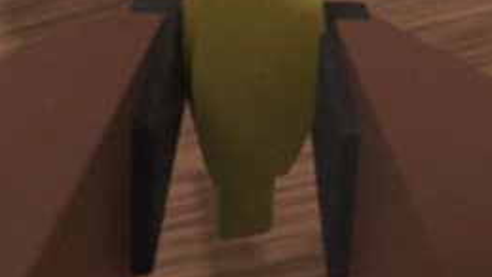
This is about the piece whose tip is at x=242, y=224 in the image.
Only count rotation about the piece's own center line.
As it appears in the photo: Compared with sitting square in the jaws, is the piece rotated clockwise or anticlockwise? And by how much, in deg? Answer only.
anticlockwise, 14.5°
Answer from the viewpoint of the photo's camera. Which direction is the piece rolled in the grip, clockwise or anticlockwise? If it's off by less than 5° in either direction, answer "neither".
anticlockwise
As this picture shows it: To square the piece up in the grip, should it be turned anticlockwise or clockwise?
clockwise
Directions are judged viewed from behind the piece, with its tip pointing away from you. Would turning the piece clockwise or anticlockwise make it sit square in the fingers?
clockwise
